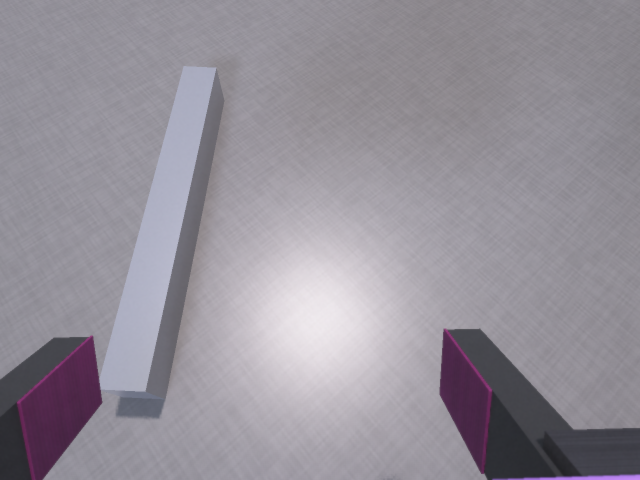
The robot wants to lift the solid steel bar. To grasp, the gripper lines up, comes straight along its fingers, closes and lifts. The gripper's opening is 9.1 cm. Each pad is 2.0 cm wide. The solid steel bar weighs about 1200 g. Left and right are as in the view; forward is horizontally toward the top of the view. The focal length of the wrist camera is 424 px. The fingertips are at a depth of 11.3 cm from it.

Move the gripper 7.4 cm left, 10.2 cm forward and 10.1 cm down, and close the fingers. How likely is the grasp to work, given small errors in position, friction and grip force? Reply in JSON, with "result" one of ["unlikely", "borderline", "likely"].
{"result": "borderline"}

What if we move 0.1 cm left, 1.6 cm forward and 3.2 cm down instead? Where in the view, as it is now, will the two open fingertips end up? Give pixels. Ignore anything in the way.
(148, 337) and (408, 332)

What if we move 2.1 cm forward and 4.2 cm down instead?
(161, 330) and (403, 325)

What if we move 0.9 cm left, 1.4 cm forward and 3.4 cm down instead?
(124, 345) and (383, 340)

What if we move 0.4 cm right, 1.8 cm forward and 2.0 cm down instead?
(150, 324) and (428, 318)
